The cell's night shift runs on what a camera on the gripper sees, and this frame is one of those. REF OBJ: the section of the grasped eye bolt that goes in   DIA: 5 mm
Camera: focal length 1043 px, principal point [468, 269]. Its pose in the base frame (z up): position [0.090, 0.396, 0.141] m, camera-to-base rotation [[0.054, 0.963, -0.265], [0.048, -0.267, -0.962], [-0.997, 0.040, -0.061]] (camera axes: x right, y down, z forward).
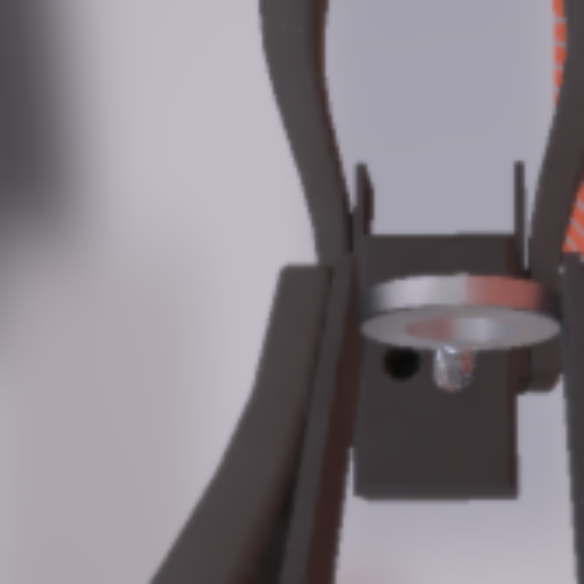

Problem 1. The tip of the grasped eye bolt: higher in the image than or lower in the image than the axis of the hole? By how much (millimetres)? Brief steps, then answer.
Leading end at [452, 373], hole at [402, 361]
Gap along the axis ≈ 25.1 mm
Pushed straight in, it lands at [459, 399]
Its miss has a component of 38.9 px toward the bottom of the picture
Scale that way ≈ 6.28 px/mm
Offset = 38.9 / 6.28 = 6.2 mm
Answer: 6.2 mm lower
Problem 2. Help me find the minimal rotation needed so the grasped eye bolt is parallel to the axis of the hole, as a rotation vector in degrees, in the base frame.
[4, 0, 0]
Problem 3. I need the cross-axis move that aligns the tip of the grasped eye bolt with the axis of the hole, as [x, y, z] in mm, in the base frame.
[-6.7, -0.7, 8.8]
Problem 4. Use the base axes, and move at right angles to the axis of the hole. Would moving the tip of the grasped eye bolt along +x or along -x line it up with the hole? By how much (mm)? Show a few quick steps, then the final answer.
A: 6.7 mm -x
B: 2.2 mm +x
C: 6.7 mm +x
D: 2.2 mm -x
Move right ≈ -9.2 mm, along [0.05, 0.08, -1.00]
Move toward the bottom of the picture ≈ -6.2 mm, along [1.00, 0.00, 0.05]
x: -9.2 × 0.05 + -6.2 × 1.0 = -6.7 mm
Answer: A
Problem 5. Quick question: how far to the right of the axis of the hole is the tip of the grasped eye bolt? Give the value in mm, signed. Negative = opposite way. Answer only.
9.2
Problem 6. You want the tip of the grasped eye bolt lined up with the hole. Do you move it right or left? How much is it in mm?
9.2 mm left
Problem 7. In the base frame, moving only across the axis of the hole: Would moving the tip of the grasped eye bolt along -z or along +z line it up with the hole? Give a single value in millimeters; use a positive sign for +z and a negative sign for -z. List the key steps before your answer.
Move right ≈ -9.2 mm, along [0.05, 0.08, -1.00]
Move toward the bottom of the picture ≈ -6.2 mm, along [1.00, 0.00, 0.05]
z: -9.2 × -1.0 + -6.2 × 0.05 = 8.9 mm
Answer: 8.9
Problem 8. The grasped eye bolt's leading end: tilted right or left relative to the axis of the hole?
Left
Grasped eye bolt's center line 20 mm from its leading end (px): [456, 343]
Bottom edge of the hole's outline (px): [401, 379]
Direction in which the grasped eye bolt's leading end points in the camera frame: [-0.04, 0.27, 0.96]
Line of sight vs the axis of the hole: 12°
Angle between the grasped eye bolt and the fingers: 57°
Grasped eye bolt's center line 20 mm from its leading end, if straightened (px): [443, 344]
